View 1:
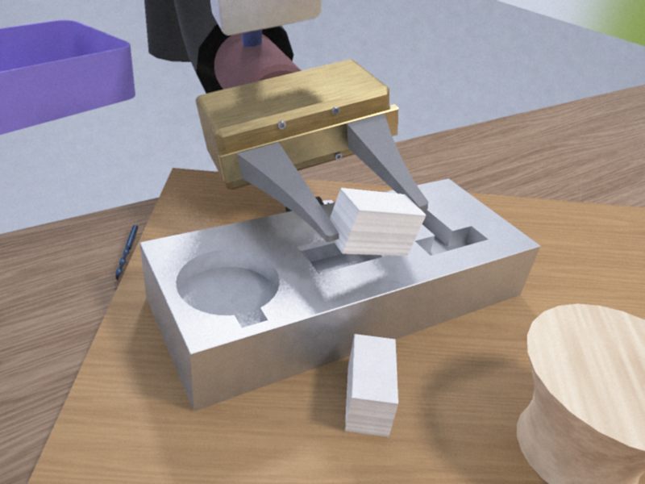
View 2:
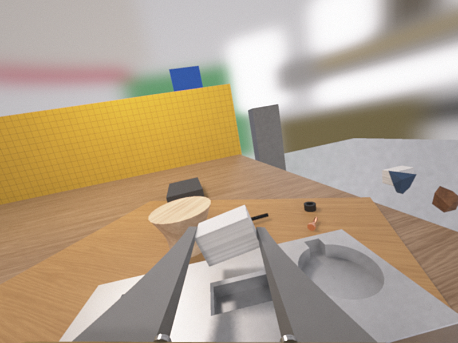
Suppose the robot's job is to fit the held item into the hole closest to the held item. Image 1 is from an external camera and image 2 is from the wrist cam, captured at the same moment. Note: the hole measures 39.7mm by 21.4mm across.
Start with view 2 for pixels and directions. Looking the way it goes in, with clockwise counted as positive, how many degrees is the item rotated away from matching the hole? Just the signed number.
+6
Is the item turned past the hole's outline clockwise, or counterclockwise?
clockwise
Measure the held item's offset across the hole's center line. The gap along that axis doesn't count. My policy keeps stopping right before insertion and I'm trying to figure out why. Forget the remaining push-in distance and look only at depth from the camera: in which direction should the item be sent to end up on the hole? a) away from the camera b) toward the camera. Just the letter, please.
b
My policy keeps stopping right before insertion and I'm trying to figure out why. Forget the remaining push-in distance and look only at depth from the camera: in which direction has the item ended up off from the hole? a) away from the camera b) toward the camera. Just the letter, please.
a
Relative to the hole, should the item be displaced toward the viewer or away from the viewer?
Toward the viewer
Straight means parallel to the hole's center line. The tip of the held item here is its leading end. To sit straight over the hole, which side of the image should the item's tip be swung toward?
Left
